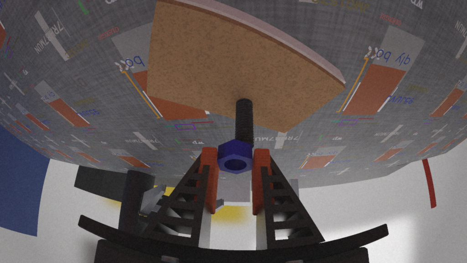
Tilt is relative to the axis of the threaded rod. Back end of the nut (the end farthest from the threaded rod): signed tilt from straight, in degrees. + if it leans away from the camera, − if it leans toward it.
-13°

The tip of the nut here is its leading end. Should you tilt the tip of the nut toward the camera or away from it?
toward

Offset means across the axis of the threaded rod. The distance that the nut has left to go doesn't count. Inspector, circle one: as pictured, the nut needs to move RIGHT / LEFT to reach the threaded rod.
Right

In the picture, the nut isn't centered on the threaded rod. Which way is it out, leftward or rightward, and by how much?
Leftward, 4.2 mm
